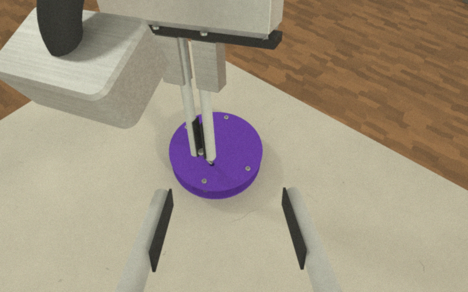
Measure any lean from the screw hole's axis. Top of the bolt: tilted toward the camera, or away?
Toward
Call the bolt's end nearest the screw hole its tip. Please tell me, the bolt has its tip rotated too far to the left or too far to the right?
Too far to the right.
